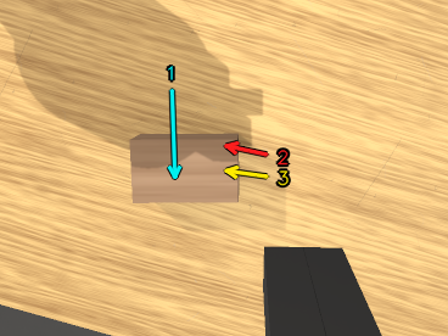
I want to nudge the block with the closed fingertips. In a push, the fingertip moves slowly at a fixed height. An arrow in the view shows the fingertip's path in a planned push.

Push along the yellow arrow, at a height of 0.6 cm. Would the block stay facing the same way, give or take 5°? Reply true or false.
true

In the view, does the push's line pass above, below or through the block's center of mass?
Through it

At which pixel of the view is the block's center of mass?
(187, 167)

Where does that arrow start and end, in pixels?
From (266, 176) to (226, 170)
